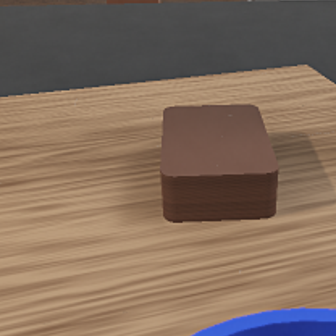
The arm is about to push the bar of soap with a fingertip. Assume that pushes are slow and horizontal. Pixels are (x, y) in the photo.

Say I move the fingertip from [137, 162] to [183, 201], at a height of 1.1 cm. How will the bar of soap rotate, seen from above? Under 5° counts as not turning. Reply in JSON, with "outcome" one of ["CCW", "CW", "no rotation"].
{"outcome": "CCW"}
